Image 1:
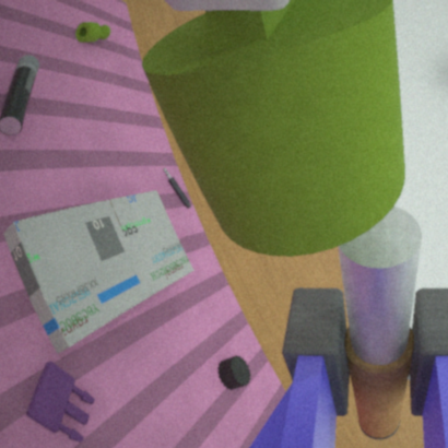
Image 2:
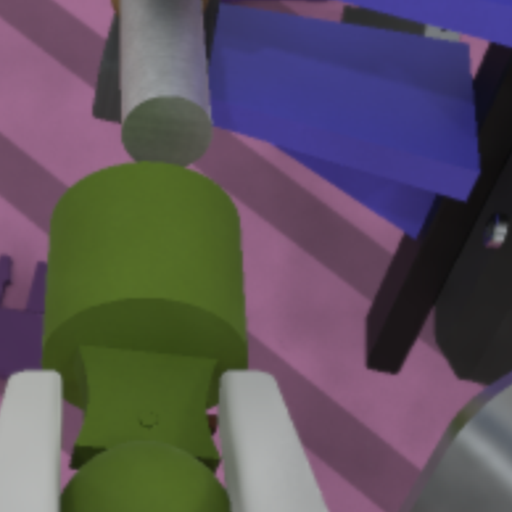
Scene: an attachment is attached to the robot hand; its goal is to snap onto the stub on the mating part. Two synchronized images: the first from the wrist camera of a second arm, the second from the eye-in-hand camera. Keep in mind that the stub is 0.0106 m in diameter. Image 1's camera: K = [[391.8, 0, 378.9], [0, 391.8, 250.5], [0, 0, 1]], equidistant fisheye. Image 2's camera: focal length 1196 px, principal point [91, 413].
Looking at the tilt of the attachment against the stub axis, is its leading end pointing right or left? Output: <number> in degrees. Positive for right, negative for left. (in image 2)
1.3
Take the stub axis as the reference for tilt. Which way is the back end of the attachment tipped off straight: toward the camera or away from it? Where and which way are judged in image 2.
The back end is tipped away from the camera.
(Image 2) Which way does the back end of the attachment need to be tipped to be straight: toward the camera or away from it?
The back end needs to be tipped toward the camera.
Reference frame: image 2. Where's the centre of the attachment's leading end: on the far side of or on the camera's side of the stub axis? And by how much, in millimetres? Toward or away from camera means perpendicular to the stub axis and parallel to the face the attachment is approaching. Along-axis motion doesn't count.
Far side, 7.7 mm
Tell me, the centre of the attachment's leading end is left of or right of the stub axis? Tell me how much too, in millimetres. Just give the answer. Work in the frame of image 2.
Left, 3.0 mm
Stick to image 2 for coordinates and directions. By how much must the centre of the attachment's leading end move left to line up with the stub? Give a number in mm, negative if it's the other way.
-3.0
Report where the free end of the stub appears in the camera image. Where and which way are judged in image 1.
[379, 233]
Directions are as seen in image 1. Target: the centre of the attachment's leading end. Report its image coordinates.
[307, 181]
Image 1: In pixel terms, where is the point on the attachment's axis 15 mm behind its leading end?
[274, 60]
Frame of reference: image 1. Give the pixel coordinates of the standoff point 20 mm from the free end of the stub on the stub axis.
[379, 87]
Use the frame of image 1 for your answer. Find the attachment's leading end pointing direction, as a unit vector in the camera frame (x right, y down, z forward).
[0.09, 0.62, 0.78]
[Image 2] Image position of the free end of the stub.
[166, 134]
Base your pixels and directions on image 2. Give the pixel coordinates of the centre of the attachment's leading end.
[144, 230]
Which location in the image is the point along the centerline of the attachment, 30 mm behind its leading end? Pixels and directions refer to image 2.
[144, 445]
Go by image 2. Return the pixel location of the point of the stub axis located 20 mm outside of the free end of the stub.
[172, 252]
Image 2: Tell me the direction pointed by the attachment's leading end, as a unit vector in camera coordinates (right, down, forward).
[0.03, -0.82, 0.57]
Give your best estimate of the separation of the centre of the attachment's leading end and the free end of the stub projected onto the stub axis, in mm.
7.7 mm
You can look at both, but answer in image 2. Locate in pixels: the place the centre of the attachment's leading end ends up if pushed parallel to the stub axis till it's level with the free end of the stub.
[143, 187]
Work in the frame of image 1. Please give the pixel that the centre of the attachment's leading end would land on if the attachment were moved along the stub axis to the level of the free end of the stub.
[315, 226]
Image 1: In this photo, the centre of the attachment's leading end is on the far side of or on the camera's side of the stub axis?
Far side
